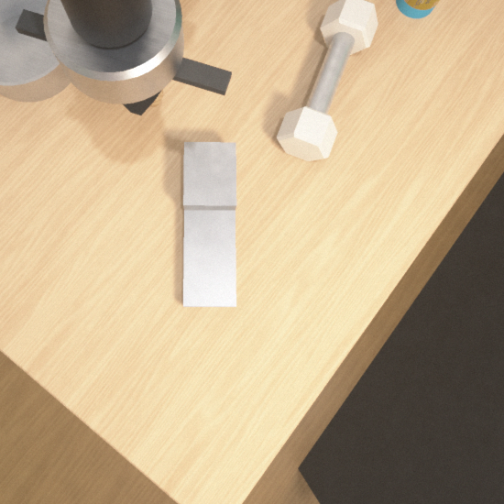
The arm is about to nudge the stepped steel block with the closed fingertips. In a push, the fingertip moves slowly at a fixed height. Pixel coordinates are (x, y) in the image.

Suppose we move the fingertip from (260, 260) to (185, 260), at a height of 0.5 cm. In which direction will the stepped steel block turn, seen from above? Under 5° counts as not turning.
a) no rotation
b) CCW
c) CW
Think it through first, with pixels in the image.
In the image, it goes mostly left.
The center of mass is at (209, 211).
The push's line passes below the center of mass.
Pushing left, below the center of mass, turns it clockwise.
Answer: c
